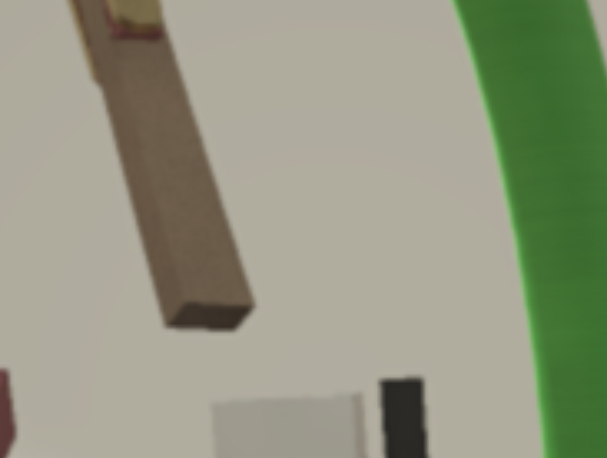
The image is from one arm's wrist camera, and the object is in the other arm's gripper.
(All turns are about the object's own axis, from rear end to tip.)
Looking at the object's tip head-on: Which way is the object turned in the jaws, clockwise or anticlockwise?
clockwise
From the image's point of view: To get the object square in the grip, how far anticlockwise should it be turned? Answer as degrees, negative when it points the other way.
9
